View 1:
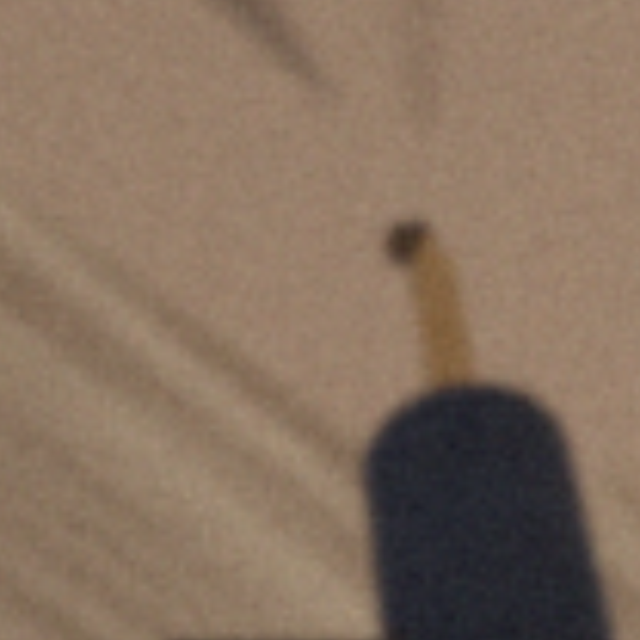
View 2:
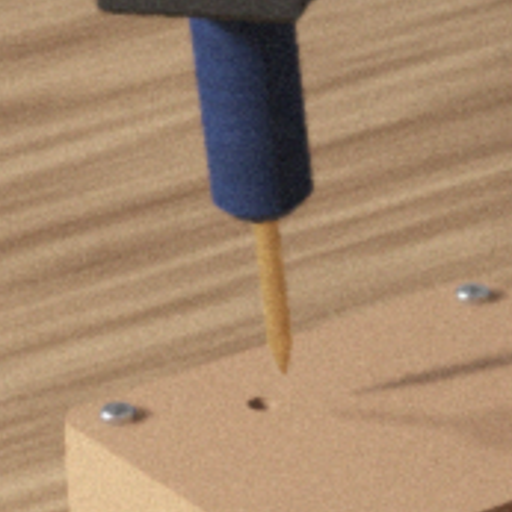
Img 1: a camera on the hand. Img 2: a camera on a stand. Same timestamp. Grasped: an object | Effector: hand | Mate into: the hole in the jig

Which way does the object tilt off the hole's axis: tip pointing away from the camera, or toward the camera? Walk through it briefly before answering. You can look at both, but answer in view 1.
If it were straight, the object would be seen about 27° from end-on
It's seen about 31° from end-on
Its tail end leans 31 - 27 = 4° away from the camera, so its tip points toward the camera
Answer: Toward
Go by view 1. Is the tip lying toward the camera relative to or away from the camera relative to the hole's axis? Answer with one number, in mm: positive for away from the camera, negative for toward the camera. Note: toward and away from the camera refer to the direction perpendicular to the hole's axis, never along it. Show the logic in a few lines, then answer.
View 1: tip at (426, 236), hole at (410, 244)
View 2: tip at (284, 374), hole at (262, 403)
Let g be the gap along the axis, d the offset away from view 1's camera, and s the offset to the right in view 1
s ≈ 1.0 mm
In view 1 it looks -0.5 mm out along the axis: 0.46 g + 0.89 d - 0.01 s = -0.5
In view 2 it looks 3.4 mm out along the axis: 0.89 g + 0.12 d - 0.43 s = 3.4
Solving: g = 4.7 mm, d = -3.0 mm
Answer: -3.0
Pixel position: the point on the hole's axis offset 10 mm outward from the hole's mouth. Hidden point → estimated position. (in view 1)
(408, 321)
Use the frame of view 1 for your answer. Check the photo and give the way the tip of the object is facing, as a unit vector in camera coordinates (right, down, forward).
[-0.13, -0.49, 0.86]
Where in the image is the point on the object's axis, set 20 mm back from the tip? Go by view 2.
(266, 224)
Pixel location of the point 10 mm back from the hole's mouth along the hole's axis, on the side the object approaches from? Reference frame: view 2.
(260, 327)
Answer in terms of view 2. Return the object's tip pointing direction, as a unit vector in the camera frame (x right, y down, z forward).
[0.19, 0.86, 0.48]
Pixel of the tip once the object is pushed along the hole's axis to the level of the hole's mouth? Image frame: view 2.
(284, 409)
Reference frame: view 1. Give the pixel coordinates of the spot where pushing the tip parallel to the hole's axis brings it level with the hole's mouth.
(427, 203)
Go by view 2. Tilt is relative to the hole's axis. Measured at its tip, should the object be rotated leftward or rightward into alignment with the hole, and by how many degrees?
Leftward, 5°
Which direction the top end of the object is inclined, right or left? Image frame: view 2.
It is inclined to the left.
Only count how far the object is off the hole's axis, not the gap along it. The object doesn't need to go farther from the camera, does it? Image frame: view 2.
Yes, it does.
